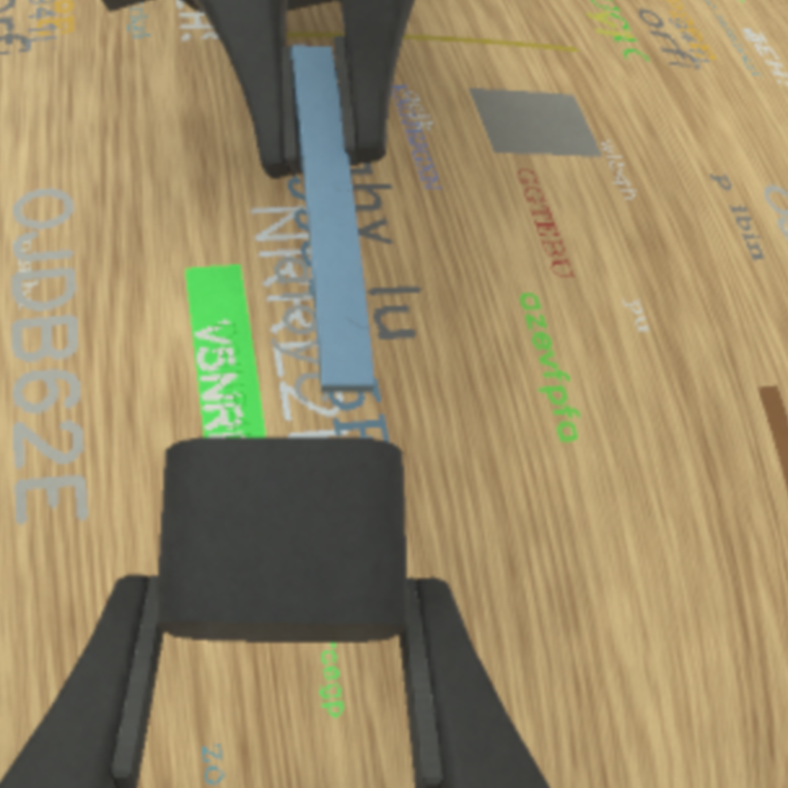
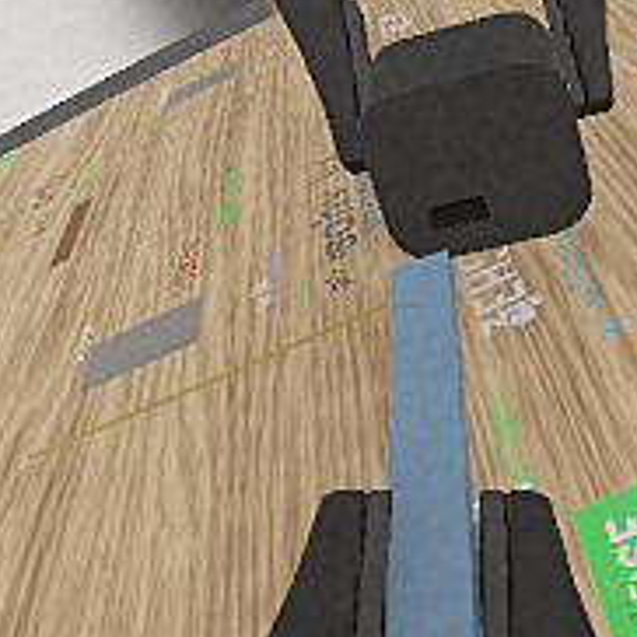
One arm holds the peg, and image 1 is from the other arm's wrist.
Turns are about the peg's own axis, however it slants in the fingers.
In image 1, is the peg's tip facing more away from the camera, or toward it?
Toward

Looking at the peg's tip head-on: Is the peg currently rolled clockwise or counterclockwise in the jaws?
Clockwise

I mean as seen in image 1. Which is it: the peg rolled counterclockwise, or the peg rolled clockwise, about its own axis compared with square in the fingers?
Clockwise
